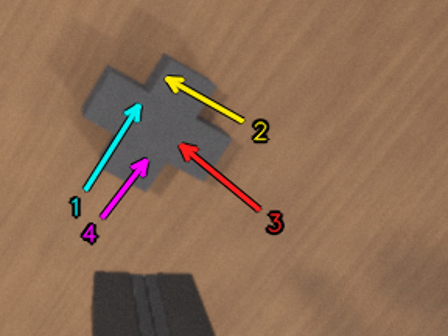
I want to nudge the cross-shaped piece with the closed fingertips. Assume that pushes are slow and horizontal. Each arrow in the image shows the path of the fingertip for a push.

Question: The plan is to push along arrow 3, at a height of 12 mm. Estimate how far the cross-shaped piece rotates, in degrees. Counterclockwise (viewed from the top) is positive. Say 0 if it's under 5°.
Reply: 0
